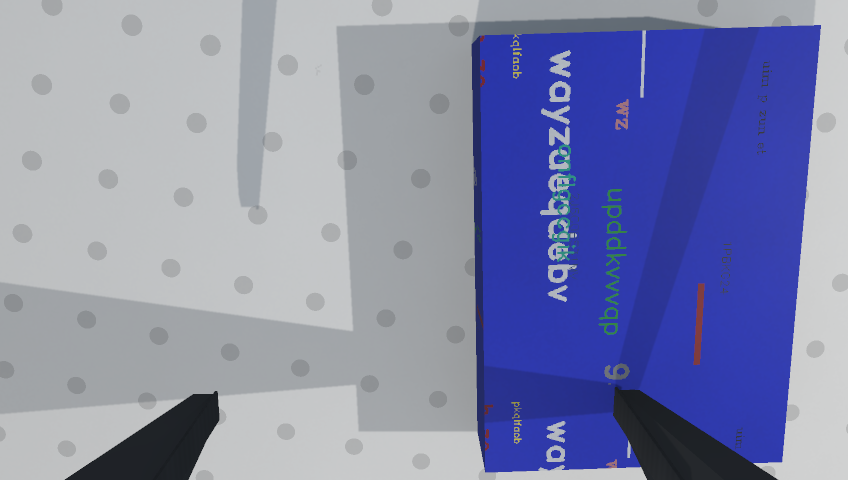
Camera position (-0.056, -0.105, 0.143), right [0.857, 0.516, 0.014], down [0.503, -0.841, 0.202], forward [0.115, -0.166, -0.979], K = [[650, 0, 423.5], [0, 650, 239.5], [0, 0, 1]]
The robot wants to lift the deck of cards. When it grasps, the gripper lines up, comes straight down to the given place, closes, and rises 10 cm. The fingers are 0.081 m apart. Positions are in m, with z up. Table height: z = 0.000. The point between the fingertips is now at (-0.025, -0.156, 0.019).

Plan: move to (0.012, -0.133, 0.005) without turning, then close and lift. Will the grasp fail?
No

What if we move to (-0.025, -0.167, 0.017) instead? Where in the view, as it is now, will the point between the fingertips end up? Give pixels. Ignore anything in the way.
(389, 436)
